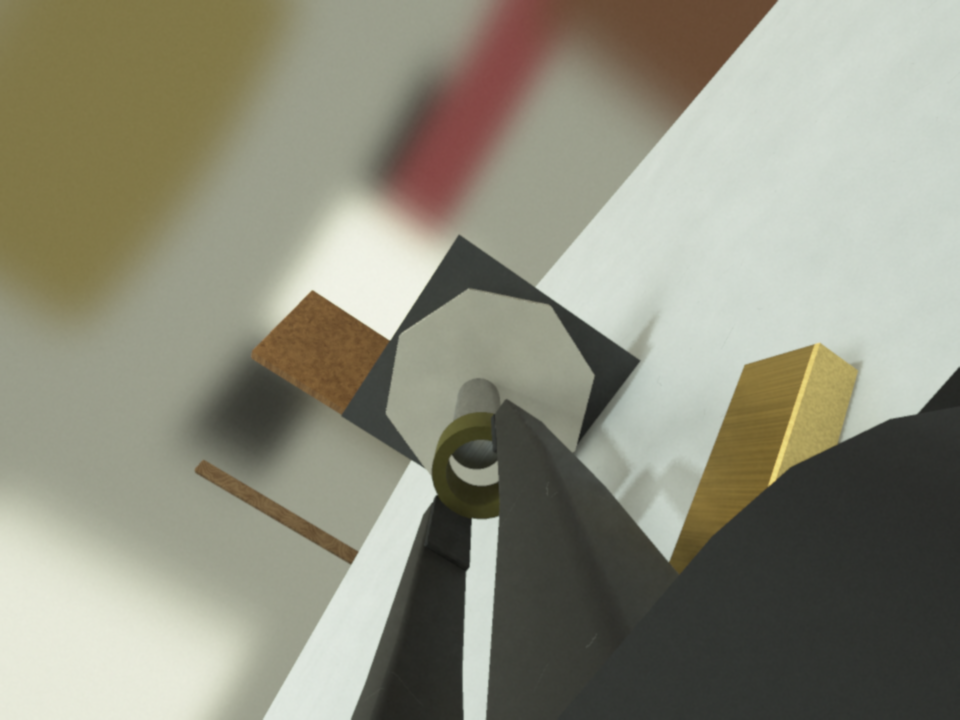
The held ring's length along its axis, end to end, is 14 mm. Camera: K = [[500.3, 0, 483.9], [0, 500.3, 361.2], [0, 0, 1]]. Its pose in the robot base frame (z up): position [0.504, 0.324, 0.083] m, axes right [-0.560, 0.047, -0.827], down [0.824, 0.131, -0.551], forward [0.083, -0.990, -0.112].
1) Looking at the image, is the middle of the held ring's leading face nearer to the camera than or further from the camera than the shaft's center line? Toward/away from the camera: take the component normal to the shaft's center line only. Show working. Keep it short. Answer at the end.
Leading end at (481, 455), shaft at (476, 443)
Gap along the axis ≈ 7.3 mm
Pushed straight on, it lands at (481, 446)
Its miss has a component of 3.2 px further from the camera
Scale that way ≈ 2.88 px/mm
Offset = 3.2 / 2.88 = 1.1 mm
Final answer: further
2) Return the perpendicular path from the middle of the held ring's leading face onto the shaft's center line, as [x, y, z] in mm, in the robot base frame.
[0.0, 0.0, 2.0]
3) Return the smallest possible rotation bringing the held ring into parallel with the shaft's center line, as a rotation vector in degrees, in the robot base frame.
[0, 0, 0]
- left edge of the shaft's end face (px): (448, 442)
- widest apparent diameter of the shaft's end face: 56 px
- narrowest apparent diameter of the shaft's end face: 53 px
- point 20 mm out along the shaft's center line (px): (475, 468)
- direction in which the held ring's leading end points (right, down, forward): [0.00, -0.20, 0.98]
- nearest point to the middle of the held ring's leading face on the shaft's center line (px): (476, 451)
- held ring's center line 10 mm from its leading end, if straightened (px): (481, 468)
